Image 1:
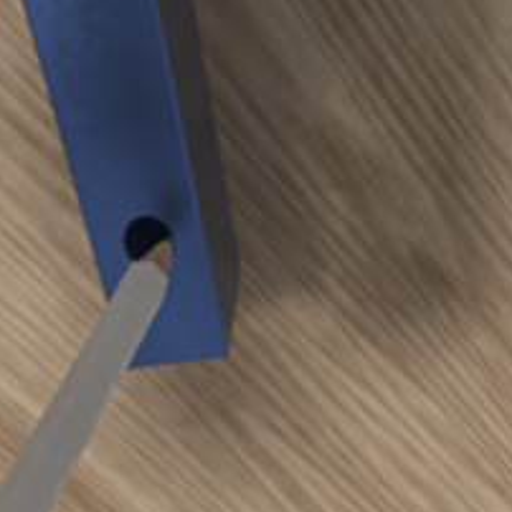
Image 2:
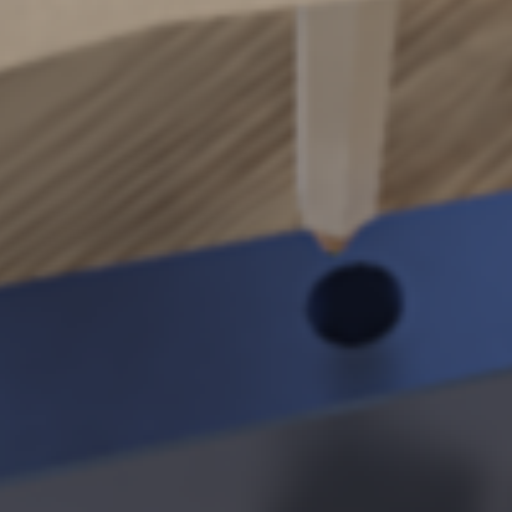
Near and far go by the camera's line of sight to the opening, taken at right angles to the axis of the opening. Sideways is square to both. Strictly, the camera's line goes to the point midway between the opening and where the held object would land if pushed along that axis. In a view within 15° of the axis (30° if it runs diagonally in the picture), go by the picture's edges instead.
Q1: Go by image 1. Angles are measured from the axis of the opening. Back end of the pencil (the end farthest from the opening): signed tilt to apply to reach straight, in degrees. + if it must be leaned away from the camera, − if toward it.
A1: -9°
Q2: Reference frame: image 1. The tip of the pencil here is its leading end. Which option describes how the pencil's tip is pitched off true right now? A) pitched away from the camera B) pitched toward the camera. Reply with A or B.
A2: B
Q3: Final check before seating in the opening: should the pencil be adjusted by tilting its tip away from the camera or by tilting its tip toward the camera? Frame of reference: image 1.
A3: It should be adjusted by tilting its tip 9° away from the camera.
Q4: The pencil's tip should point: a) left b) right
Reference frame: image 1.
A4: a
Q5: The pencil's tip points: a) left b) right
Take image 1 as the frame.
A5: b
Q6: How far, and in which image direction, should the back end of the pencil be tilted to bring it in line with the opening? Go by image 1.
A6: 6° to the right
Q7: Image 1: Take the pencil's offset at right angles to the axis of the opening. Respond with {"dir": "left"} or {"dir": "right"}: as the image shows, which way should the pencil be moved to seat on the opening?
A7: {"dir": "left"}
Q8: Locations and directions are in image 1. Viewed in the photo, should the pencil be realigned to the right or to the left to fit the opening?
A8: Left
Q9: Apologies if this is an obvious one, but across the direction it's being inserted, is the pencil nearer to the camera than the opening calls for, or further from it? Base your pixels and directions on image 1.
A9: nearer
